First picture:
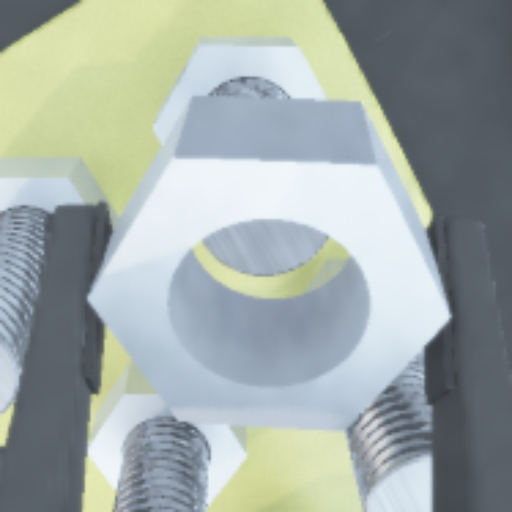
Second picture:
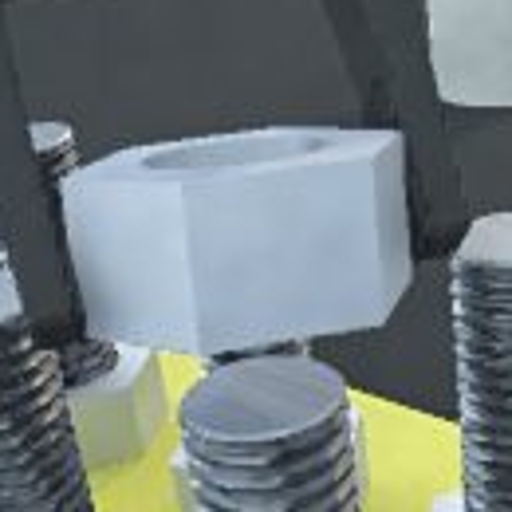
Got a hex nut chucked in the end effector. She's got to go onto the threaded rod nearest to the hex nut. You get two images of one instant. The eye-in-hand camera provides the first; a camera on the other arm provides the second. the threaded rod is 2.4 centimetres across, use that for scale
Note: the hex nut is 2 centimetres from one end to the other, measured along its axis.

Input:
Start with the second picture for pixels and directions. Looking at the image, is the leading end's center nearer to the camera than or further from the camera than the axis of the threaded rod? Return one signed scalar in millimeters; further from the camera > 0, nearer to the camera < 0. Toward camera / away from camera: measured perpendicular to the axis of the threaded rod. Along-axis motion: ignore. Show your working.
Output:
The second picture: leading end at [251, 306], threaded rod at [261, 393]
The first picture: leading end at [272, 226], threaded rod at [264, 210]
Let g be the gap along the axis, d the offset away from the second picture's camera, and s the offset to the right in the second picture
s ≈ 0.3 mm
In the second picture it looks 11.4 mm out along the axis: 0.88 g + 0.48 d = 11.4
In the first picture it looks 2.3 mm out along the axis: 0.31 g + 0.86 d - 0.39 s = 2.3
Solving: g = 14.2 mm, d = -2.3 mm
Answer: -2.3
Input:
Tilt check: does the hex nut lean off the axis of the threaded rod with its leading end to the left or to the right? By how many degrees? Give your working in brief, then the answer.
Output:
Leading end at [251, 306]
20 mm back along its center line: [236, 154]
If it were straight, that would be at [230, 162]
The difference has a component of 6.7 px to the right
At about 8.14 px/mm, that's 6.7 / 8.14 = 0.8 mm
Its tail end leans asin(0.8 / 20) = 2° that way, so its leading end points to the left
Answer: 2° left
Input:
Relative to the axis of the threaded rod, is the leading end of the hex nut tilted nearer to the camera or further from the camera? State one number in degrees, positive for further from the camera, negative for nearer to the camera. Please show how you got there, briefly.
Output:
If it were straight, the hex nut would be seen about 65° from end-on
It's seen about 76° from end-on
Its tail end leans 76 - 65 = 11° further from the camera, so its leading end points nearer to the camera
Answer: -11
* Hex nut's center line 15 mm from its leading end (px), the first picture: [270, 284]
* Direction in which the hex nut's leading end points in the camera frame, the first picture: [0.19, -0.50, 0.84]
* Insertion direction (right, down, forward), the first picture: [0.12, -0.35, 0.93]
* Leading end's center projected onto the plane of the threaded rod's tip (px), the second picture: [265, 401]
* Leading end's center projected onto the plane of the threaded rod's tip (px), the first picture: [266, 196]
